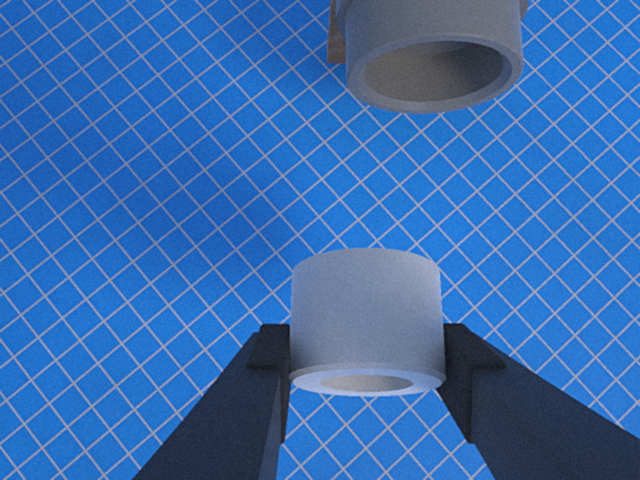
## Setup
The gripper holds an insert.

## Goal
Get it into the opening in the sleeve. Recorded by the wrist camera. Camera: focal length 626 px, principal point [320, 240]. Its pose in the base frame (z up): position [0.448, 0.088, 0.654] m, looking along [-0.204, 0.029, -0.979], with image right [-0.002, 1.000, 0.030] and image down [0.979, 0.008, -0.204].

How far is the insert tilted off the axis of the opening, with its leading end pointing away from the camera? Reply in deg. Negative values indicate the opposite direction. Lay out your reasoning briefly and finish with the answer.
If it were straight, the insert would be seen about 82° from end-on
It's seen about 70° from end-on
Its rear end leans 82 - 70 = 12° nearer to the camera, so its leading end points further from the camera
Answer: 12

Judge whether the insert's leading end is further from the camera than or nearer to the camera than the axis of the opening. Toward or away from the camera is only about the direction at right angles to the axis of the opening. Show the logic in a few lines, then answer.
Leading end at [365, 275], opening at [432, 79]
Gap along the axis ≈ 44.9 mm
Pushed straight in, it lands at [361, 71]
Its miss has a component of 12.7 px nearer to the camera
Scale that way ≈ 2.06 px/mm
Offset = 12.7 / 2.06 = 6.2 mm
Answer: nearer

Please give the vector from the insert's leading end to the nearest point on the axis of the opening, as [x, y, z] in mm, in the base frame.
[-0.1, 16.3, -3.5]

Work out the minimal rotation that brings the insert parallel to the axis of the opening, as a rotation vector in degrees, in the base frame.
[0, 12, 1]

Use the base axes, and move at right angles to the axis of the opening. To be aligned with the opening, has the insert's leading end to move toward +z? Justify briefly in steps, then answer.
Move to the right ≈ 15.5 mm, along [0.00, 0.99, 0.16]
Move further from the camera ≈ 6.1 mm, along [0.00, 0.16, -0.99]
z: 15.5 × 0.16 + 6.1 × -0.99 = -3.6 mm
Answer: no

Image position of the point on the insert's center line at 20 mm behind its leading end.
[366, 374]

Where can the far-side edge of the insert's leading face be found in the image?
[369, 298]

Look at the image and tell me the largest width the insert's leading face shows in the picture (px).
147 px

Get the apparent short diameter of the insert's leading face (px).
50 px

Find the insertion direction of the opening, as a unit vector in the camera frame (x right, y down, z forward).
[0.00, -0.98, 0.20]

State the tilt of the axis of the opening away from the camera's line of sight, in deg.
64 degrees

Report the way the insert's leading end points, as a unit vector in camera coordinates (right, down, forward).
[0.02, -0.92, 0.40]

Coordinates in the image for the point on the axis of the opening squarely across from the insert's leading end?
[441, 278]

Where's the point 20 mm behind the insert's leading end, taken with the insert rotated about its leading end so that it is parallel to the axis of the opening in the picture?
[367, 376]
